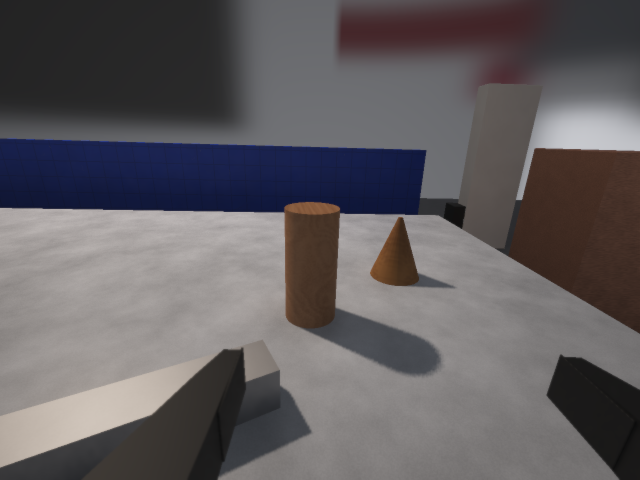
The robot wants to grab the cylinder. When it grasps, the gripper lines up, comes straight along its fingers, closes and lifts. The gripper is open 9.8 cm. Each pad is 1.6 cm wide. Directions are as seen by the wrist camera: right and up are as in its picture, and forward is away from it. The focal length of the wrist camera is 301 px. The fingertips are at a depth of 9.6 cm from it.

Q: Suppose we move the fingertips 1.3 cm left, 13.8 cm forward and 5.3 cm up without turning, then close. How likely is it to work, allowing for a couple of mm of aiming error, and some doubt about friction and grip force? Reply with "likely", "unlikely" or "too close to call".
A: too close to call
